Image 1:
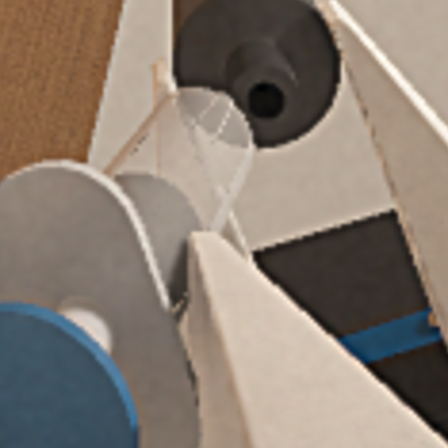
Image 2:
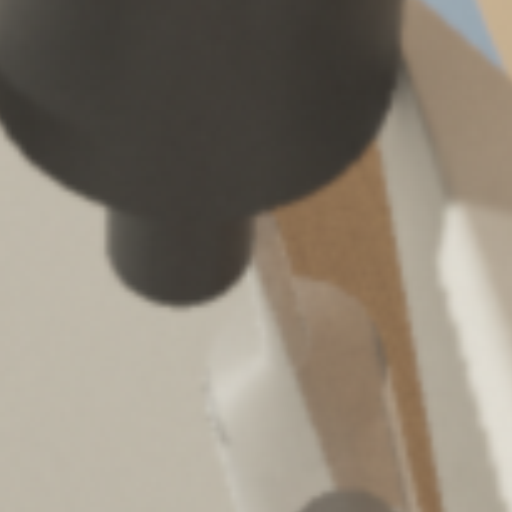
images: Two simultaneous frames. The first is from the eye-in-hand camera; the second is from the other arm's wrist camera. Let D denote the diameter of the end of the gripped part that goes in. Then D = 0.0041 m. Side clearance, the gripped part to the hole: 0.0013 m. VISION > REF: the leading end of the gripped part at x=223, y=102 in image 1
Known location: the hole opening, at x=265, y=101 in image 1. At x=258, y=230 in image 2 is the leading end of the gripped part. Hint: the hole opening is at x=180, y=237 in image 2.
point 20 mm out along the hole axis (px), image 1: x=278, y=147
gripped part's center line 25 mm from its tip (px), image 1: x=188, y=160
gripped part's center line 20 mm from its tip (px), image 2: x=298, y=388
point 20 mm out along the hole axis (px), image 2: x=169, y=423
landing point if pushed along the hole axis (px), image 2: x=260, y=210
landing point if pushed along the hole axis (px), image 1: x=223, y=98
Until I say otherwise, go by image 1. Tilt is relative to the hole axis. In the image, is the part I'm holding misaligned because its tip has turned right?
Yes
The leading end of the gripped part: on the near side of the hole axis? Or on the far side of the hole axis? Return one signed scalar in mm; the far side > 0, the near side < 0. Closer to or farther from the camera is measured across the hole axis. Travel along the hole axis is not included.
-1.8
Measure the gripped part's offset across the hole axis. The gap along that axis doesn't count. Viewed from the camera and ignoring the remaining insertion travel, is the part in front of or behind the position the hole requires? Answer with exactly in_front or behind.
in_front
